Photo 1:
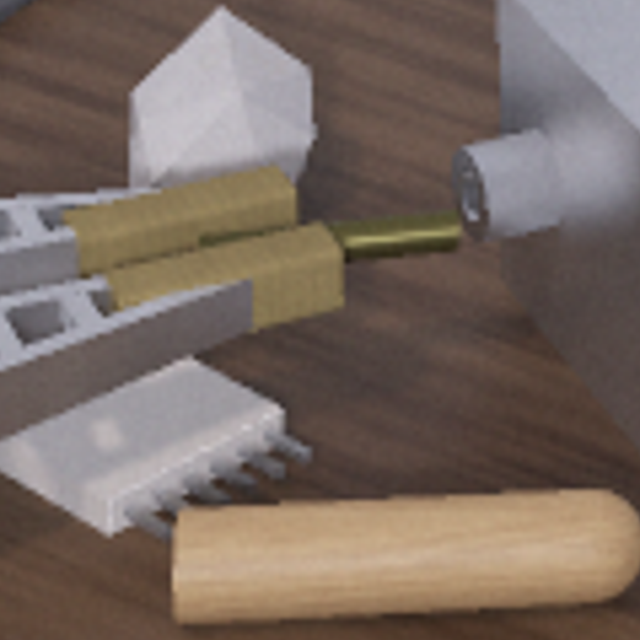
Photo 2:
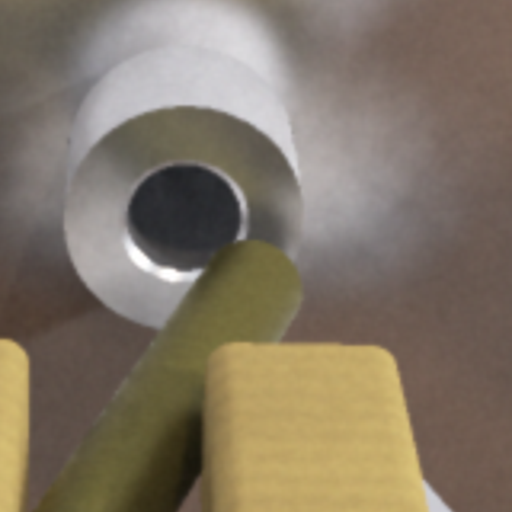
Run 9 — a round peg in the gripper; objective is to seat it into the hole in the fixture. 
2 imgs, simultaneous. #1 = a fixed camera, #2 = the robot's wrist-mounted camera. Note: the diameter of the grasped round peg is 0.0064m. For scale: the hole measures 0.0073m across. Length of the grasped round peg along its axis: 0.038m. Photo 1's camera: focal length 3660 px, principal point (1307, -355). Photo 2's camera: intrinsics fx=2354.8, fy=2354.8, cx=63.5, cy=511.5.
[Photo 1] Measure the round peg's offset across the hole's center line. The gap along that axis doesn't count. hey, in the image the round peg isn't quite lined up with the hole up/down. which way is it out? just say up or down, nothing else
down
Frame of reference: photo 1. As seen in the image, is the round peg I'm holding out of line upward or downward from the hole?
downward
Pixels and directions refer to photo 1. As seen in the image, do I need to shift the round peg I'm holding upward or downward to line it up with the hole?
upward
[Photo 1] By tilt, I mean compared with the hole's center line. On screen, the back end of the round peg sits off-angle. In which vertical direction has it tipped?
Up
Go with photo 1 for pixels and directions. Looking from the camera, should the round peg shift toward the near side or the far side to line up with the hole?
Far side
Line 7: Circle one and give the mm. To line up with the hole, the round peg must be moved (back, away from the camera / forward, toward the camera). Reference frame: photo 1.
Back, away from the camera, 2.1 mm
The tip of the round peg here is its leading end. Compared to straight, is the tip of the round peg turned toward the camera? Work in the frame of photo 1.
Yes
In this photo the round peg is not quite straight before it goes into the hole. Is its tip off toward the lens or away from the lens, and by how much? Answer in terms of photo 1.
Toward the lens, 15.3°
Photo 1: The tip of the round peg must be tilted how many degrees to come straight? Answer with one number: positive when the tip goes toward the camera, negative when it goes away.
-15.3°
